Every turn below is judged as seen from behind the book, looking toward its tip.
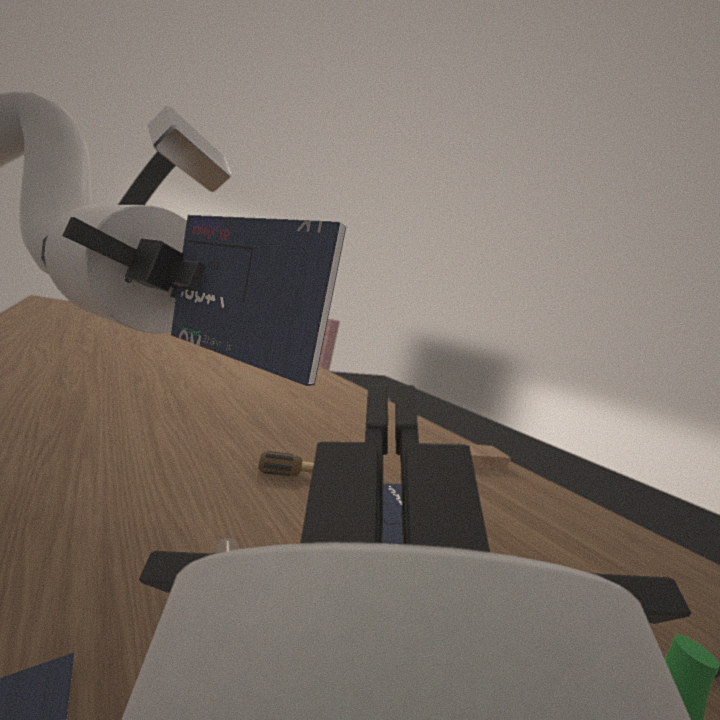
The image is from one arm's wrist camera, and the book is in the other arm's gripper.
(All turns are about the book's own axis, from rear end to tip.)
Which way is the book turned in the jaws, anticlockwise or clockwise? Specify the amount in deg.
clockwise, 14.6°
